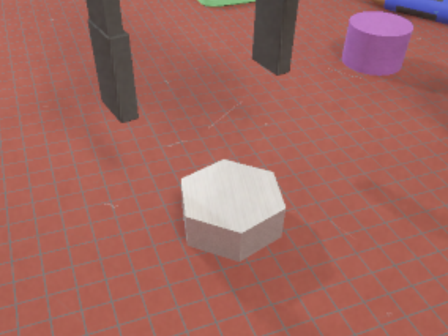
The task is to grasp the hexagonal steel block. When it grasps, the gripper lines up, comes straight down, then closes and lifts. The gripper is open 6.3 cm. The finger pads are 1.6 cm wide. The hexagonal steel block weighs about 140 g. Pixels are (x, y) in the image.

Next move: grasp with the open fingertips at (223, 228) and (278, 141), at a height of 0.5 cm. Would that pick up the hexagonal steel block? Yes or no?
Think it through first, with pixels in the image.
Way in: a finger hits the hexagonal steel block at (200, 204).
Answer: No
